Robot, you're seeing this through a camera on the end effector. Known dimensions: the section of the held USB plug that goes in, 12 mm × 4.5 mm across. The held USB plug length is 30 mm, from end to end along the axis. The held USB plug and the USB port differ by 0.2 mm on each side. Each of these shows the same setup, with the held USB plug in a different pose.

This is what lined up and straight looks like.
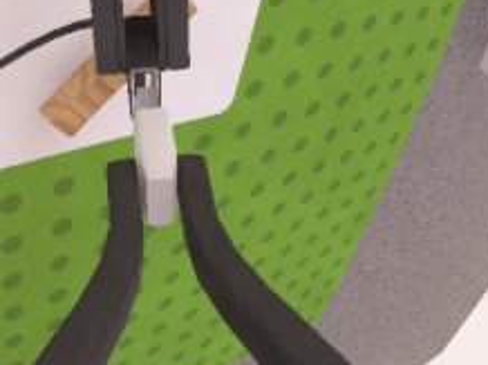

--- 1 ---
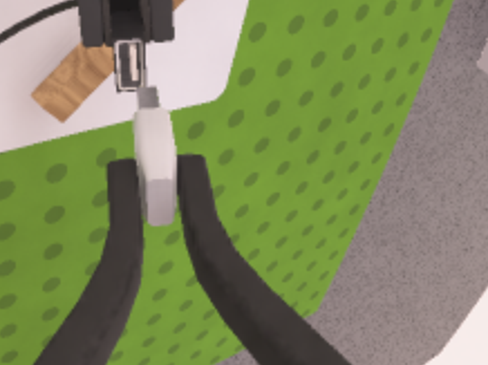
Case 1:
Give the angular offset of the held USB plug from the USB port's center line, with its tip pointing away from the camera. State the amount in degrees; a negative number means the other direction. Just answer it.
0
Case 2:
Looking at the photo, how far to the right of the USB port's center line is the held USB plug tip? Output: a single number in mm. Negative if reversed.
2.6
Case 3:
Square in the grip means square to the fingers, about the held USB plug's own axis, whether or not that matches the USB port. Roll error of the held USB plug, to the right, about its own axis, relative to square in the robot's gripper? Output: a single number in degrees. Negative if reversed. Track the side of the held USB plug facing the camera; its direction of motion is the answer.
0
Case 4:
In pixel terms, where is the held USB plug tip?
[147, 108]

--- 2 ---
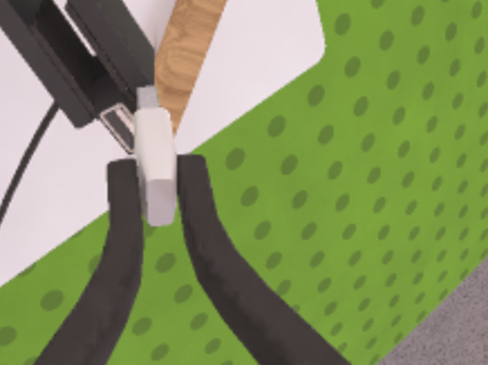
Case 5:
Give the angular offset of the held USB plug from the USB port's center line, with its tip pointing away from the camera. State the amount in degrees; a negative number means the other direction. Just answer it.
0
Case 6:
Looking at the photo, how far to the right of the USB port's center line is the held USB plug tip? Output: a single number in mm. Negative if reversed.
5.2
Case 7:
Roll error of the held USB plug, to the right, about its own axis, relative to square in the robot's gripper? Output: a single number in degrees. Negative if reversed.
0
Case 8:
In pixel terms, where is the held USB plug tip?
[147, 108]

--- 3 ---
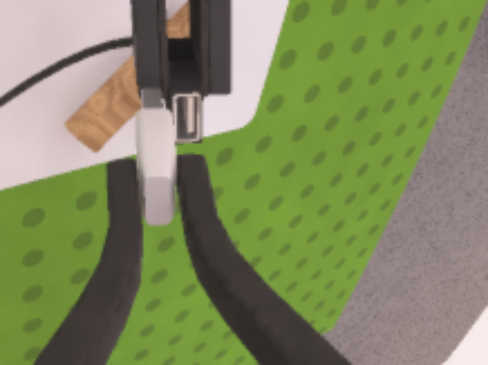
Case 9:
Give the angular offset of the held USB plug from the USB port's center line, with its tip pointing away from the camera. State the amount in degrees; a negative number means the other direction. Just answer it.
2
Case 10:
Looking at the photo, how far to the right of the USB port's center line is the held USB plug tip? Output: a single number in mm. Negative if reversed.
-7.5
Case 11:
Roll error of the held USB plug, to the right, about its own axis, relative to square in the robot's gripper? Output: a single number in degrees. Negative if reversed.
0
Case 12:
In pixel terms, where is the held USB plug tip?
[151, 110]
